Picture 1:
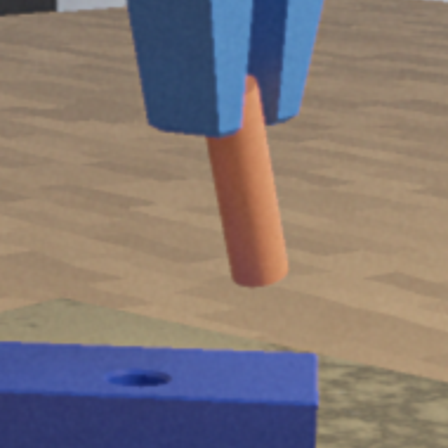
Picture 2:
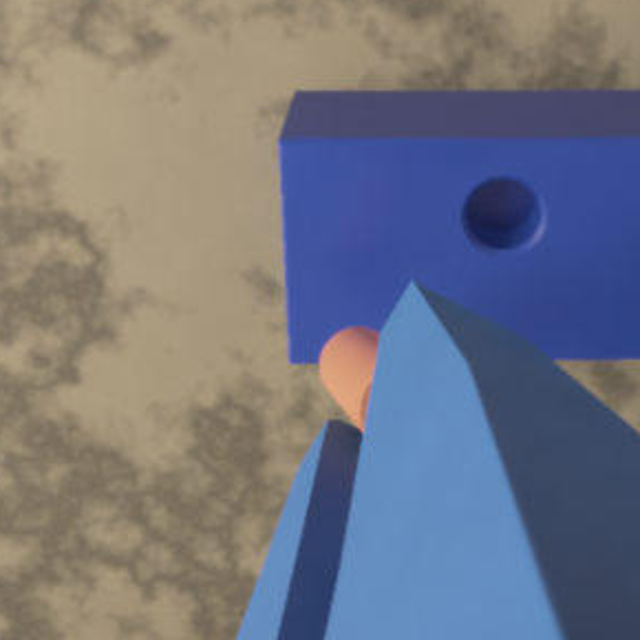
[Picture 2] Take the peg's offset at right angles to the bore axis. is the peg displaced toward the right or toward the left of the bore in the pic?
toward the left

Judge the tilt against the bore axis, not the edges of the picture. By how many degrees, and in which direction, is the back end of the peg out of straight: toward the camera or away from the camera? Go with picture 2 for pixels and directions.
18°, toward the camera

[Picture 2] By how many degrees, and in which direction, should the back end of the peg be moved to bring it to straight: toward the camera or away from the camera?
18°, away from the camera

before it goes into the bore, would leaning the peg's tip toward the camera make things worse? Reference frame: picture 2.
no

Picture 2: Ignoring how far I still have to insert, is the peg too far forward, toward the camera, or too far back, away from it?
It's too far back.

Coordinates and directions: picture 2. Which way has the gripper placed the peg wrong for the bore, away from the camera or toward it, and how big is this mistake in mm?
Away from the camera, 16.1 mm.

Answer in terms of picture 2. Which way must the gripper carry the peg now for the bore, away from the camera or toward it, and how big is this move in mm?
Toward the camera, 16.1 mm.

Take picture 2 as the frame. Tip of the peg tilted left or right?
Left
